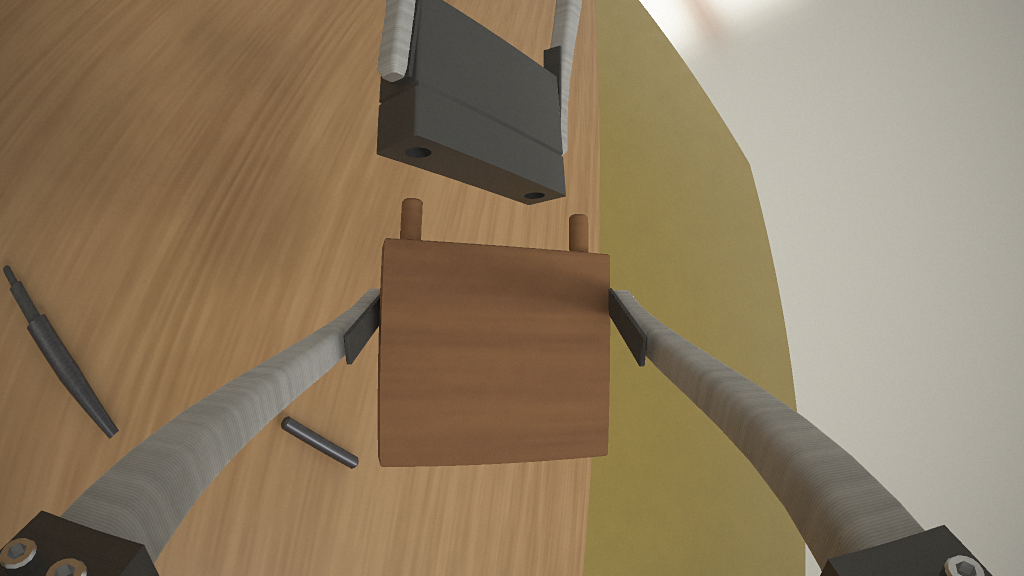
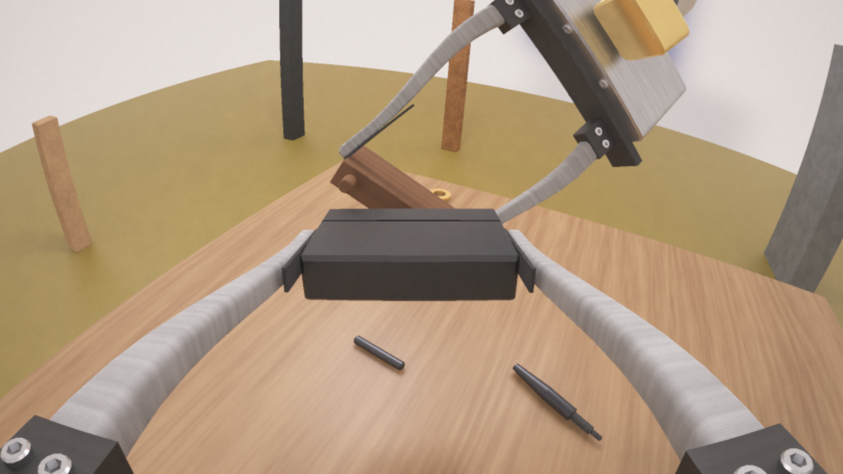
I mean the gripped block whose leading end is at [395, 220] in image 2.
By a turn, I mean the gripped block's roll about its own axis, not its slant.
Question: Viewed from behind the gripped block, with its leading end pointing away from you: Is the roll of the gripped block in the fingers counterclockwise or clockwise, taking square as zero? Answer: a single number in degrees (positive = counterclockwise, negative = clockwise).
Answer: -17
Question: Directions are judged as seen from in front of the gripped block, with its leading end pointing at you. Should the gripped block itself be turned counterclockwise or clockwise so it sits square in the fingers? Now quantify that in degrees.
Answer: Clockwise, 17°
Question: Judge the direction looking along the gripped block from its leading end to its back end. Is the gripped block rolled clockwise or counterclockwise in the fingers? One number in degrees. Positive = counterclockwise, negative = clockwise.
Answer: 17
